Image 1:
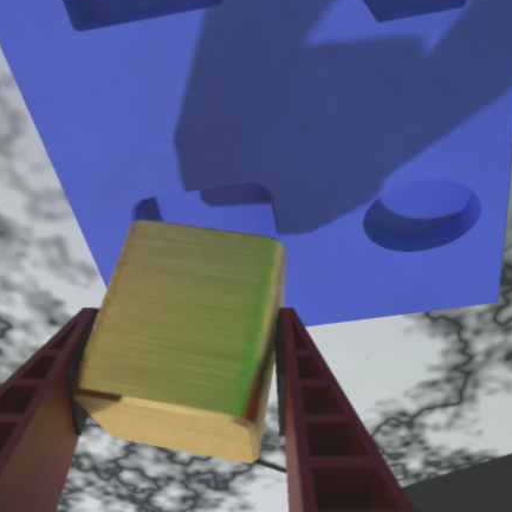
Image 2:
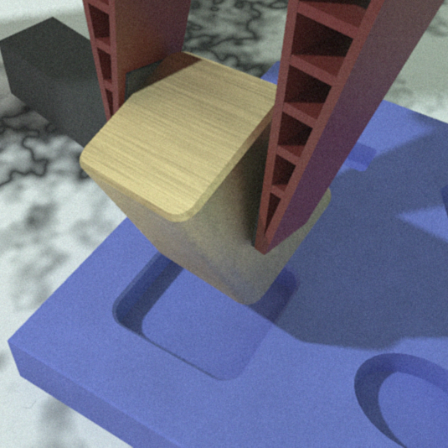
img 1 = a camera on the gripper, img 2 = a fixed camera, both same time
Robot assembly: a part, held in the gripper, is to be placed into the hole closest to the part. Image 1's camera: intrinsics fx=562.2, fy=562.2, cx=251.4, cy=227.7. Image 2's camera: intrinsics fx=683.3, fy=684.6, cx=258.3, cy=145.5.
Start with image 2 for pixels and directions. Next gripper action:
Swing the part's rear end 22 degrees to the right and 9 degrees further from the camera, pivoting on its leading end. Turn it 10 degrees anticlockwise, as seen from its rear end. Move the part 9.5 mm to the left and 7.8 mm nearer to the camera. Then slide it straight in.
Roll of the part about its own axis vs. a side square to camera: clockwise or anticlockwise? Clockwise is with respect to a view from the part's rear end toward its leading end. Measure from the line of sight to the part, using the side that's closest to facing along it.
anticlockwise
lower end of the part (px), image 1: [213, 266]
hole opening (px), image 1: [212, 247]
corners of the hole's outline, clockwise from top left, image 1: [129, 202], [266, 181], [287, 287], [166, 303]
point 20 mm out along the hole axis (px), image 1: [208, 288]
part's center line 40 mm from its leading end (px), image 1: [176, 410]
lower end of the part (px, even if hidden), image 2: [242, 221]
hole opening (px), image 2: [208, 293]
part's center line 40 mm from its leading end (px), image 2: [186, 138]
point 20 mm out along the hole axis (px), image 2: [208, 251]
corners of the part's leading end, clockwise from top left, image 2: [234, 149], [333, 195], [252, 307], [156, 246]
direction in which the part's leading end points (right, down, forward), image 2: [0.32, 0.58, 0.75]
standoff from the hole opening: 24.3 mm
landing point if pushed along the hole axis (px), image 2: [240, 273]
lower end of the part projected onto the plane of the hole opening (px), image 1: [217, 216]
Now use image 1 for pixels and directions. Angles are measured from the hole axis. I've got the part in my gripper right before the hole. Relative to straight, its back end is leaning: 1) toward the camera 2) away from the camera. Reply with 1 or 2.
2
